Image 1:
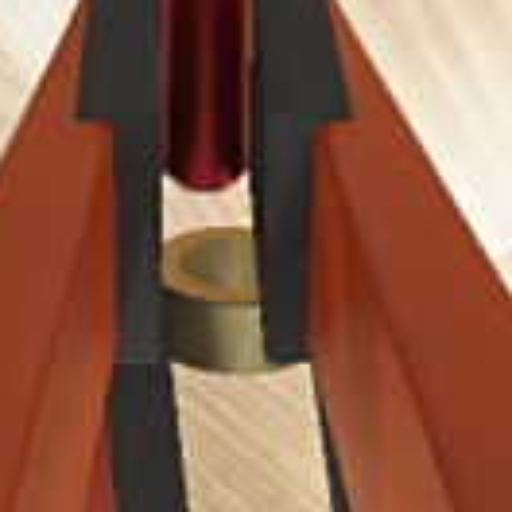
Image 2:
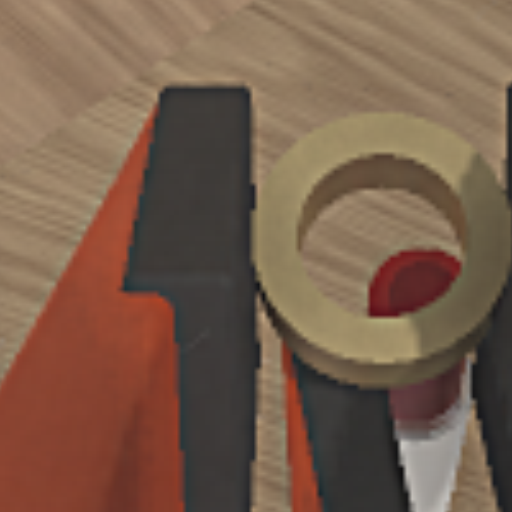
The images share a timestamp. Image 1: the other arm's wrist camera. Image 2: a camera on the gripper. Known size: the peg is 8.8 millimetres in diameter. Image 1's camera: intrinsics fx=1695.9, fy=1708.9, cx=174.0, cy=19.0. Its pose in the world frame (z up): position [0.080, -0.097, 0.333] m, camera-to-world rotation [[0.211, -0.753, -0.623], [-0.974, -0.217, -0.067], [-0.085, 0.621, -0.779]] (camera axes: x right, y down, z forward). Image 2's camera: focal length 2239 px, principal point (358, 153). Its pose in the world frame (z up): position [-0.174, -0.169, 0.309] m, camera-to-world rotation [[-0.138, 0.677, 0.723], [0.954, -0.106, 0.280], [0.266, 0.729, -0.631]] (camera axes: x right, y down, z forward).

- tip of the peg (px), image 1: (204, 183)
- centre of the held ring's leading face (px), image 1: (237, 262)
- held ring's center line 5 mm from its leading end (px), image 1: (236, 305)
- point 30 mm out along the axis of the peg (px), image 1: (203, 443)
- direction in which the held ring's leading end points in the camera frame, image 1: [0.00, -0.95, -0.30]
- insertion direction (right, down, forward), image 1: [0.00, -0.95, -0.30]
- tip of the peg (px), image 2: (423, 294)
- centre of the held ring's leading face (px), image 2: (381, 265)
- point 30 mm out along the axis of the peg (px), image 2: (437, 173)
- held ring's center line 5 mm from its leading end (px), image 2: (382, 246)
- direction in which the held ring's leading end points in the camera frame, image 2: [0.00, 0.33, 0.95]
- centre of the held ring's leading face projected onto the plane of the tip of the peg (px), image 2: (379, 297)
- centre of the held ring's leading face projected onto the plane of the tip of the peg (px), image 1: (238, 181)
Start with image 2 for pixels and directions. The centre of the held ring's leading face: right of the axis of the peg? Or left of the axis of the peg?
left
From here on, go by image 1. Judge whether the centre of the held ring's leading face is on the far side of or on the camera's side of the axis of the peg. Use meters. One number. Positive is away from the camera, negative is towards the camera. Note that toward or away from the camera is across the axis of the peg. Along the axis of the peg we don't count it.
0.0005
